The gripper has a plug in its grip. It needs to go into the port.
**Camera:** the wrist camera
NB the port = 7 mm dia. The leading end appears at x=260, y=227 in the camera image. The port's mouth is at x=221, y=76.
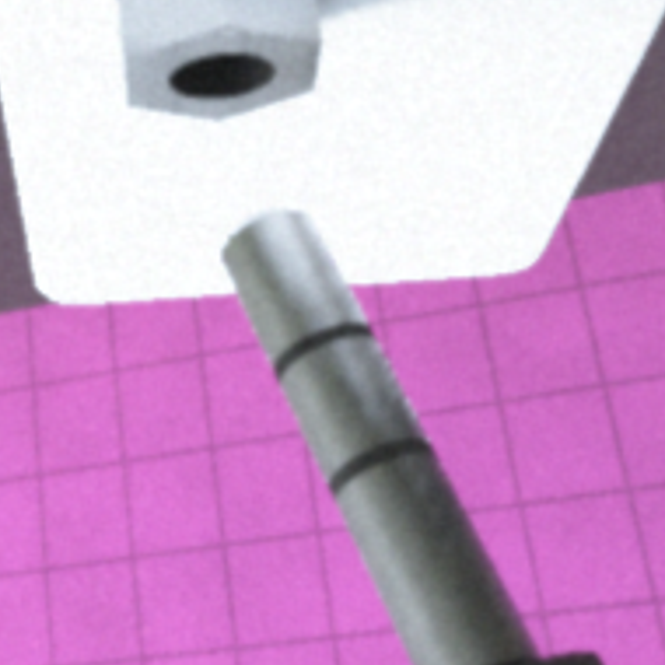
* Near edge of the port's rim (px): x=218, y=52
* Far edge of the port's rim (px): x=225, y=98
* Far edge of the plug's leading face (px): x=264, y=242
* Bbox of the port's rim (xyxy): [168, 51, 275, 99]

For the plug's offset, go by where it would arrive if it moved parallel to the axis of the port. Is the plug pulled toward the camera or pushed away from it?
pushed

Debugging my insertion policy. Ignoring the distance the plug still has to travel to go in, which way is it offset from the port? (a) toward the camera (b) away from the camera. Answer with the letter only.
b

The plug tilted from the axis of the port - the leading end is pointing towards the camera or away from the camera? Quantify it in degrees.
Away, 6.6°

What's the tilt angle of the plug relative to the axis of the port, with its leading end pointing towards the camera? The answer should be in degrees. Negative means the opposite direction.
-6.6

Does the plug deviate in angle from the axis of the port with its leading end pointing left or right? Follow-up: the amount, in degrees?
Left, 16.5°
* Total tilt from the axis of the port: 17.7°
